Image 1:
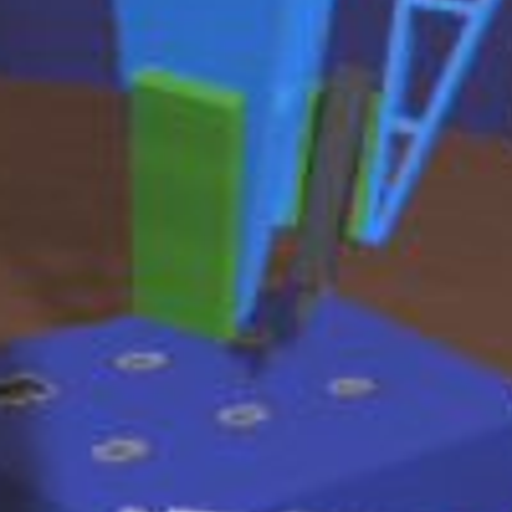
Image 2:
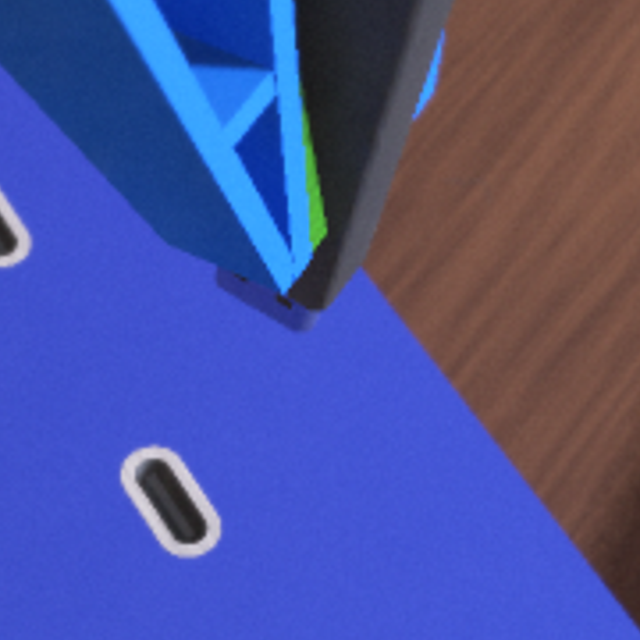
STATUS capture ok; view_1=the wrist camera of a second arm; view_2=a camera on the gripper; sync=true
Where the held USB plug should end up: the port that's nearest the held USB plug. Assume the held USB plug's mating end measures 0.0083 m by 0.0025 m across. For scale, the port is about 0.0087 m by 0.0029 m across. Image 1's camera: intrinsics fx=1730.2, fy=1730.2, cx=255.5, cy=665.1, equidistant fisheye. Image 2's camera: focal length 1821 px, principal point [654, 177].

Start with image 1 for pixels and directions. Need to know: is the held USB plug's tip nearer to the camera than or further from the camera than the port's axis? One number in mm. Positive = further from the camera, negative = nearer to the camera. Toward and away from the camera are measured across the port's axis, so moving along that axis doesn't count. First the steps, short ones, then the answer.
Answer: Image 1: tip at [303, 313], port at [243, 415]
Image 2: tip at [265, 299], port at [170, 501]
Let g be the gap along the axis, d the offset away from image 1's camera, and s the offset to the right in image 1
s ≈ 6.1 mm
In image 1 it looks 19.6 mm out along the axis: 0.92 g + 0.39 d = 19.6
In image 2 it looks 6.0 mm across the axis (right is positive): -0.92 d + 0.4 s = 6.0
Solving: g = 22.9 mm, d = -3.9 mm
Answer: -3.9
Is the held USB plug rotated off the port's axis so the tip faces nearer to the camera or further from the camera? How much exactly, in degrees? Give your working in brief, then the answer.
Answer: If it were straight, the held USB plug would be seen about 71° from end-on
It's seen about 66° from end-on
Its rear end leans 71 - 66 = 5° nearer to the camera, so its tip points further from the camera
Answer: further, 5 degrees
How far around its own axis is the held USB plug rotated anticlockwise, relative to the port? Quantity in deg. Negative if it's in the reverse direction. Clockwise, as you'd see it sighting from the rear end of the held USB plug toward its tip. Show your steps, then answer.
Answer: Across its tip, its midline runs from [296, 311] to [310, 315]
Matched to the port, that would run from [297, 310] to [308, 316]
So it's rolled about 27° anticlockwise
Answer: 27
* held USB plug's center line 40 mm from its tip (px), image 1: [349, 97]
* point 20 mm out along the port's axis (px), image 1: [267, 313]
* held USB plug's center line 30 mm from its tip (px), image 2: [334, 44]
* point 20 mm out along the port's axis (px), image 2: [177, 366]
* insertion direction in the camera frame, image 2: [-0.22, 0.62, 0.75]
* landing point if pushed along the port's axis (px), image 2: [247, 457]
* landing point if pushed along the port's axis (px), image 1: [275, 431]
